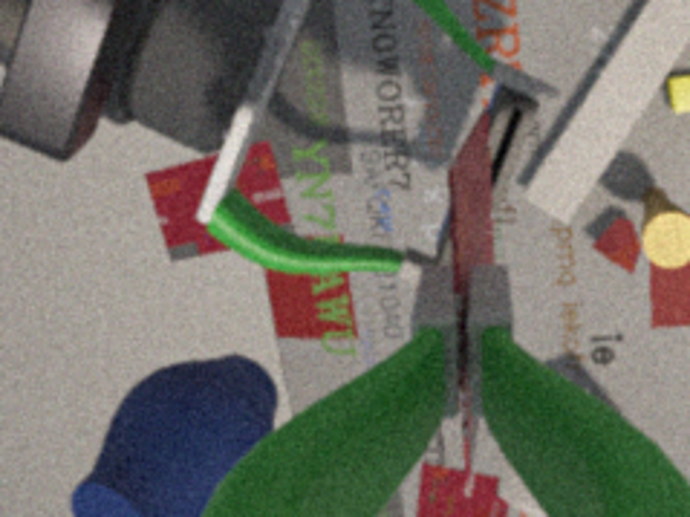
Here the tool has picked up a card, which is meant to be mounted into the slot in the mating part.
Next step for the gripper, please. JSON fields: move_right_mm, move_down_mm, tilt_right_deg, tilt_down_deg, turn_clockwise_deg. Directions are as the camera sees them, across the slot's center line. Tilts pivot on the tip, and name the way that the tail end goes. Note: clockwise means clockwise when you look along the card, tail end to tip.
{"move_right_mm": -0.9, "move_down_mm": 2.6, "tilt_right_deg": 5, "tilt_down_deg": -1, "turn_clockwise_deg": 24}
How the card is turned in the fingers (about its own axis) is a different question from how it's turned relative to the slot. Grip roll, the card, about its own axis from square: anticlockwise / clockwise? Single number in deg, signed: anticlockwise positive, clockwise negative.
1
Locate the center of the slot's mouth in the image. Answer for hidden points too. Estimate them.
(484, 195)
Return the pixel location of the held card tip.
(490, 205)
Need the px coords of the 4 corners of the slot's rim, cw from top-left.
(513, 107), (524, 111), (457, 280), (447, 276)
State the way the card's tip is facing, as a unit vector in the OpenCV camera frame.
[0.08, -0.17, 0.98]
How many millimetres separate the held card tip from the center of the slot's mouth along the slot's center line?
Can't tell exactly when looking along the axis: roughly 17 to 39 mm. A side view would help.
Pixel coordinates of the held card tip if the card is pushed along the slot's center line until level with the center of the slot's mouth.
(487, 187)
